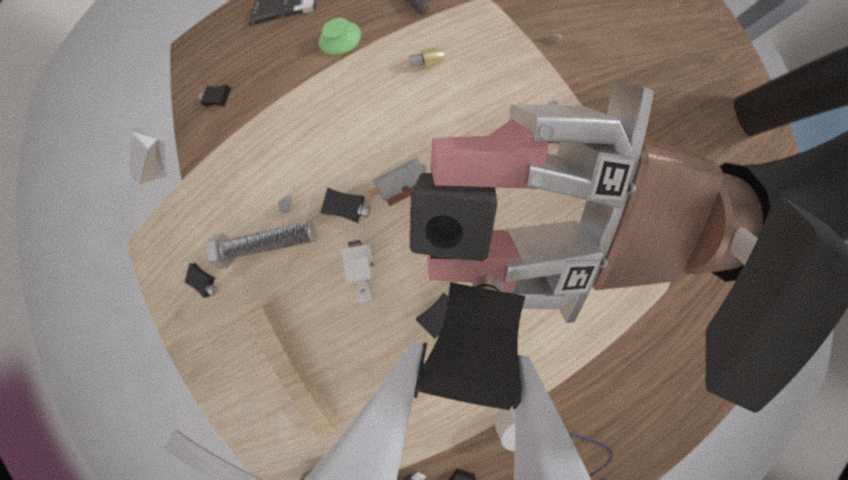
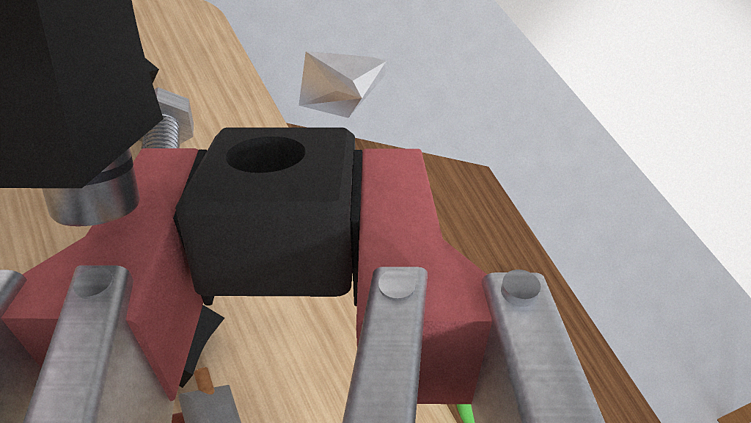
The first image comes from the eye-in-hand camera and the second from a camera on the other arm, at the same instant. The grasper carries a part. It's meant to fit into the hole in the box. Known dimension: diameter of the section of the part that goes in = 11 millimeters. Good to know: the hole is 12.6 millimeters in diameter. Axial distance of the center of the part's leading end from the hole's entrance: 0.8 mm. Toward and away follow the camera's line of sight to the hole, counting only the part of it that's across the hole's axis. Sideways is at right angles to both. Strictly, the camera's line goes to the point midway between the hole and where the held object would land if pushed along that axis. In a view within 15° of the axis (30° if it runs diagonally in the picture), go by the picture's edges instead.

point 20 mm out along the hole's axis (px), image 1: [436, 271]
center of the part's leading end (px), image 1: [487, 286]
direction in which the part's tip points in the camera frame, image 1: [0.26, -0.49, 0.83]

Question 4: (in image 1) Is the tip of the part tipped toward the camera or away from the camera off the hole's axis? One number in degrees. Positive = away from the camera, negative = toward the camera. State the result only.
+1

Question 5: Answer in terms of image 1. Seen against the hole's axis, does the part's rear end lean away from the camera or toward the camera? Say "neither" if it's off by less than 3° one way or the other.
neither
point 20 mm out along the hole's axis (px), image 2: [250, 24]
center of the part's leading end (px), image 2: [96, 208]
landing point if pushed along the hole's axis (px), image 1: [487, 284]

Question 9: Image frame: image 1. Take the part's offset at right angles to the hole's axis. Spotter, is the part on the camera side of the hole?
No

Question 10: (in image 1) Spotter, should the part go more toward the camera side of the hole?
Yes
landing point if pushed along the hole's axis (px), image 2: [98, 212]
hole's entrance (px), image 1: [443, 232]
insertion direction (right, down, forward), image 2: [0.01, 0.84, 0.55]
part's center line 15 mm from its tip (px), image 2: [69, 96]
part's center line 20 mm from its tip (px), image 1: [480, 327]

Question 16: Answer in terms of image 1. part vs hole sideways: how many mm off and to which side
15.7 mm, right

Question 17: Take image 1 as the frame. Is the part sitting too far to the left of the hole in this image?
No

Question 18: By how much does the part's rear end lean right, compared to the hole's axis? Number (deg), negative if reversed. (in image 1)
-7
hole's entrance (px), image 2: [265, 153]

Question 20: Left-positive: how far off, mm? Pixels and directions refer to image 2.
24.4 mm

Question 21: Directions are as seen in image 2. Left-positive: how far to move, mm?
-24.4 mm

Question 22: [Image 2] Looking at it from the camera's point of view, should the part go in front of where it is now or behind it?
behind

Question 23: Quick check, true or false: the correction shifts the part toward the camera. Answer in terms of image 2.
False

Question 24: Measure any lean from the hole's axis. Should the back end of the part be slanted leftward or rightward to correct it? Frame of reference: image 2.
It should be slanted leftward.

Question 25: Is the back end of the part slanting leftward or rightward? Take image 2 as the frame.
It slants rightward.
